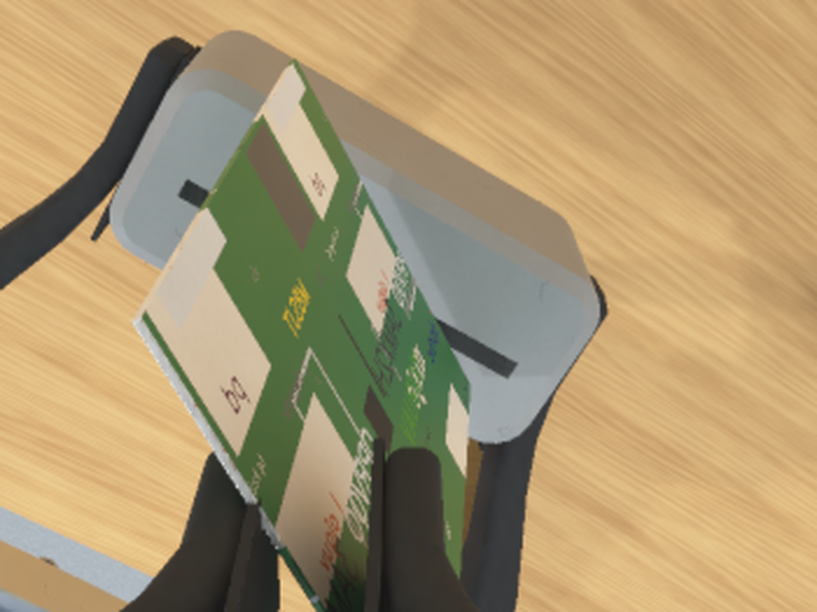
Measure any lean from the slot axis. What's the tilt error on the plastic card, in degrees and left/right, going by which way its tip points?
3° right

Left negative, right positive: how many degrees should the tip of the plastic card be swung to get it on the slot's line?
-3°

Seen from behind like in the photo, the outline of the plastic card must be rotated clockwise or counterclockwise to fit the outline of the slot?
counterclockwise

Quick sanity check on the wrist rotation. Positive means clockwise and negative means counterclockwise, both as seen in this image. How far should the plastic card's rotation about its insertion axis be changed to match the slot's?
-33°

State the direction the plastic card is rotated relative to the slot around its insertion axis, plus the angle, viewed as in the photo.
clockwise, 33°

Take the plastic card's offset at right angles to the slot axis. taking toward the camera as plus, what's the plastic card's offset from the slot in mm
+9.5 mm

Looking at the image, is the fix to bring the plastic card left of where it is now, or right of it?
The fix is to bring it left.

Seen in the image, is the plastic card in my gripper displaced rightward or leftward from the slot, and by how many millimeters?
Rightward, 4.2 mm

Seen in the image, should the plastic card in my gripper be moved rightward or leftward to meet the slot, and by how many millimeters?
Leftward, 4.2 mm

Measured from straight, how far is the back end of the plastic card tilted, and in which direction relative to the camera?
4°, away from the camera

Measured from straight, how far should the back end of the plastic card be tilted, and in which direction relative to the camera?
4°, toward the camera

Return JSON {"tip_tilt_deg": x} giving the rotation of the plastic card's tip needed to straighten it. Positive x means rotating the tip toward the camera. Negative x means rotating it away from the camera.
{"tip_tilt_deg": -4}

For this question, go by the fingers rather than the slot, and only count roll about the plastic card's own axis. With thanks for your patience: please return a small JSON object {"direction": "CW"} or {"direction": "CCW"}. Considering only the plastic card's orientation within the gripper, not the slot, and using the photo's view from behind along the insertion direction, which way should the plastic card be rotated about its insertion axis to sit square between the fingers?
{"direction": "CW"}

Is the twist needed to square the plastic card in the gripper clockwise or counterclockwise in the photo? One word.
clockwise

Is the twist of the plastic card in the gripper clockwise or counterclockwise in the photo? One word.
counterclockwise
